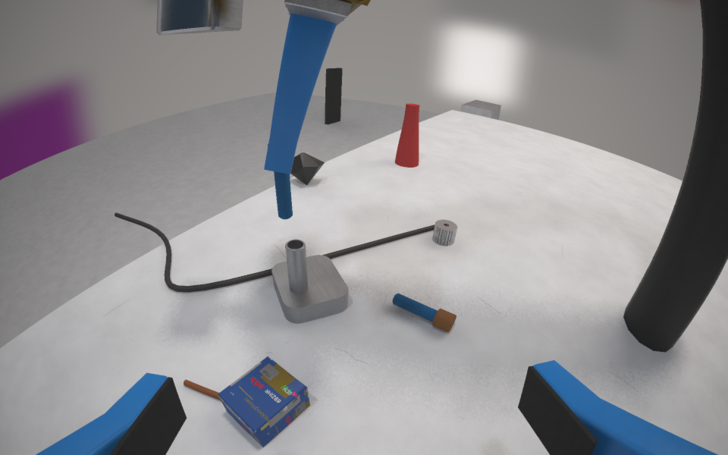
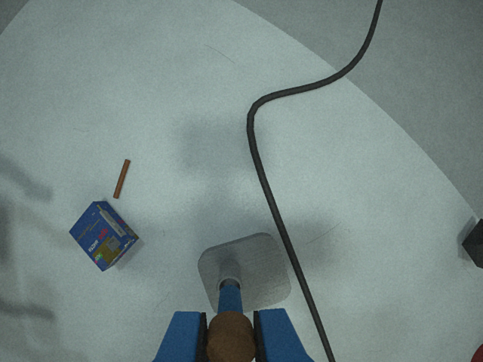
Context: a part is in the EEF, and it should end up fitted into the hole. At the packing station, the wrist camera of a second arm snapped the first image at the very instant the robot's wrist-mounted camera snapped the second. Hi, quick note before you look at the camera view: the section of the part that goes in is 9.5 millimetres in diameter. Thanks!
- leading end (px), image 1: (285, 216)
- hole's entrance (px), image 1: (295, 244)
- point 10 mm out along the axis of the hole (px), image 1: (294, 232)
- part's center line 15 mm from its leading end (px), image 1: (283, 195)
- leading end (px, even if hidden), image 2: (230, 293)
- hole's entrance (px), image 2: (229, 288)
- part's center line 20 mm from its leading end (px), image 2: (230, 310)
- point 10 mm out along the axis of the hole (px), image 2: (229, 294)
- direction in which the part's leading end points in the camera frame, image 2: [-0.05, 0.08, 1.00]
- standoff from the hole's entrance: 22 mm
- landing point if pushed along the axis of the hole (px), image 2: (230, 279)
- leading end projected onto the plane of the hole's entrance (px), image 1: (287, 244)
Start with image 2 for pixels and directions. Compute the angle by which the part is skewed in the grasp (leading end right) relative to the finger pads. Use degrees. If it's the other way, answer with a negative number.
0
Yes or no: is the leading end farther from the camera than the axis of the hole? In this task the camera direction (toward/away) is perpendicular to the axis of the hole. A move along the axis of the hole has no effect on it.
no
